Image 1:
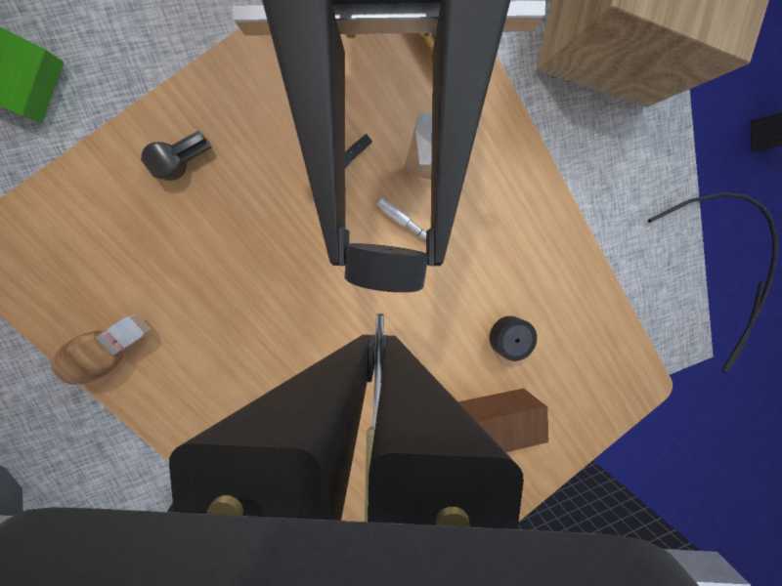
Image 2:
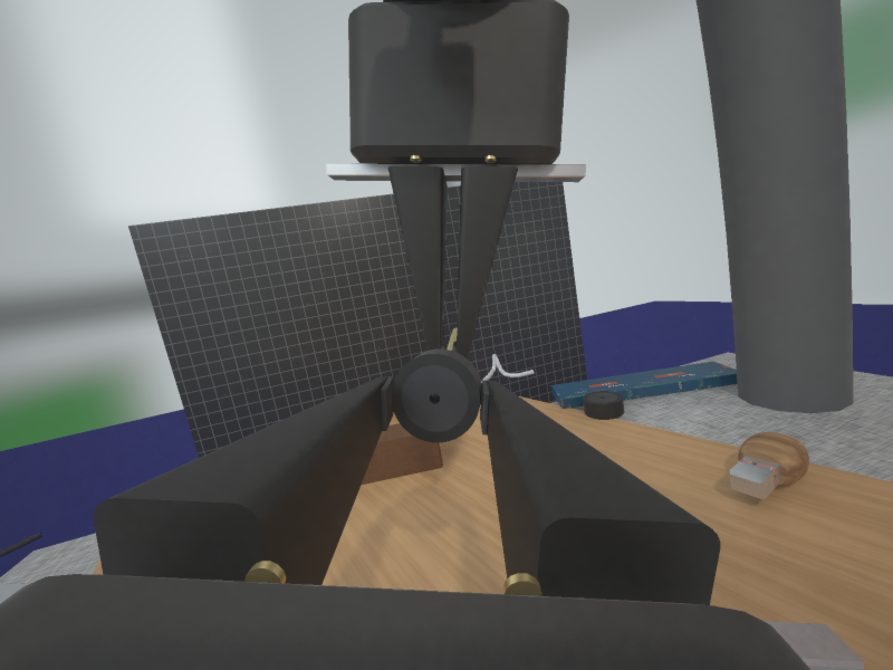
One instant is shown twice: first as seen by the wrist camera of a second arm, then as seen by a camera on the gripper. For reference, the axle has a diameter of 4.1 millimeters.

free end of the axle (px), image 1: (380, 313)
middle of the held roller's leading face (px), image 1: (384, 282)
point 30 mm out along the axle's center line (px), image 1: (381, 249)
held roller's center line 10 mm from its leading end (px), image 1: (386, 261)
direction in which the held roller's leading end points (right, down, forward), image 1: [-0.12, 0.97, 0.23]
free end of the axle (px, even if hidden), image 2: (446, 385)
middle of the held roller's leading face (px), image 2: (441, 389)
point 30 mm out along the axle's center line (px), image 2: (441, 408)
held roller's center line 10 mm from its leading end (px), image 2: (437, 395)
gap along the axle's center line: 15 mm
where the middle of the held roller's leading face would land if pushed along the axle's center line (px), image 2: (443, 379)
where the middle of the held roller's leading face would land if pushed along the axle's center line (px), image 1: (383, 314)

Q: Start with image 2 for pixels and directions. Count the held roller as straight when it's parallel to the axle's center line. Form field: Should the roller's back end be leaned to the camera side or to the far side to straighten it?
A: The back end should be leaned 3° to the far side.

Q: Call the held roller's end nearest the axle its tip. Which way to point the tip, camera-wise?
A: Toward the camera.

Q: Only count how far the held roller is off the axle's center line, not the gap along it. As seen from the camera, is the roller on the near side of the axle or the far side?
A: near
